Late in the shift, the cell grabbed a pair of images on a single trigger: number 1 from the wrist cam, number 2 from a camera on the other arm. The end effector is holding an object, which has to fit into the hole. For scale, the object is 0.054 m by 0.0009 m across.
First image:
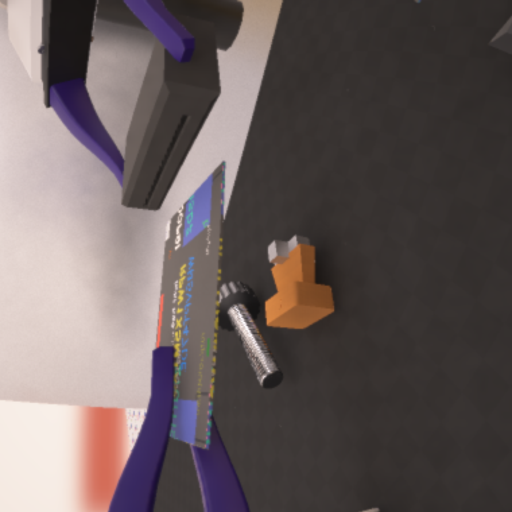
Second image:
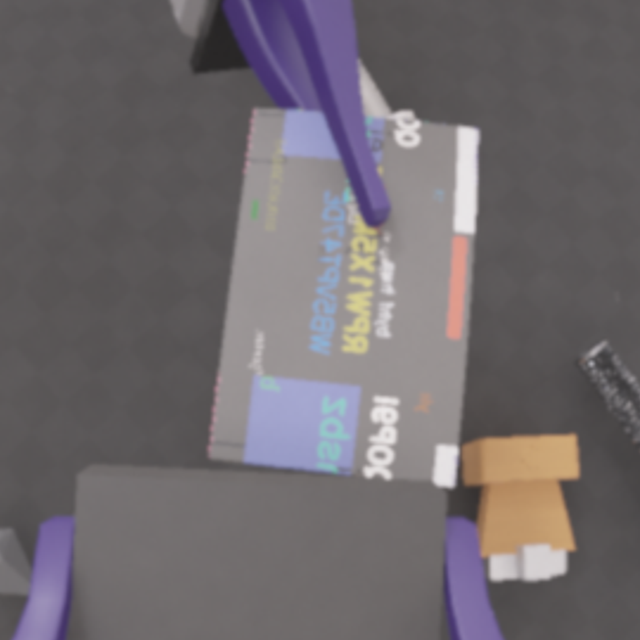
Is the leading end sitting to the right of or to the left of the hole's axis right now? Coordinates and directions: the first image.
right
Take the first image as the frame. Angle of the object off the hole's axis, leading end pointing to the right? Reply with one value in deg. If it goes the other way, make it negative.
+5
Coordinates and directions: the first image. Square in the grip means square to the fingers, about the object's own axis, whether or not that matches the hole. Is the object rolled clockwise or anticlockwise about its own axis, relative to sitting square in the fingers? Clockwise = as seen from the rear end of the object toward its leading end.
clockwise
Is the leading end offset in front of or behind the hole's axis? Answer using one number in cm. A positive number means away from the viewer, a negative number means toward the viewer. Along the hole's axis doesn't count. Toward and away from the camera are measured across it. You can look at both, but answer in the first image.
+1.51
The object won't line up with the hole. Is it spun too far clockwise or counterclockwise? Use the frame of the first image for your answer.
It's spun 4° too far clockwise.
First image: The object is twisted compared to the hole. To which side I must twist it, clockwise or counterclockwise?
Counterclockwise
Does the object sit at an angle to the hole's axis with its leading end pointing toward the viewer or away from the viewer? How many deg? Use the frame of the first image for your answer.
toward, 3°
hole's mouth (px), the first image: [162, 168]
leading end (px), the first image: [191, 196]
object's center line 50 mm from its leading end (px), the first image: [181, 329]
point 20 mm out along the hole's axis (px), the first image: [161, 218]
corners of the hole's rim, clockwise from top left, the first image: [183, 118], [187, 119], [148, 205], [145, 204]
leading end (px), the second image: [330, 472]
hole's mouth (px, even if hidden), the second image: [276, 475]
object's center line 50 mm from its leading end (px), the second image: [354, 252]
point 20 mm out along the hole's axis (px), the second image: [281, 376]
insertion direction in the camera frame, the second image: [-0.05, 1.00, -0.07]
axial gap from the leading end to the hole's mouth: 0.21 cm
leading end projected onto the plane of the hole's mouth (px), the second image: [330, 482]
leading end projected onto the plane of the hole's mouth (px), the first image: [191, 191]
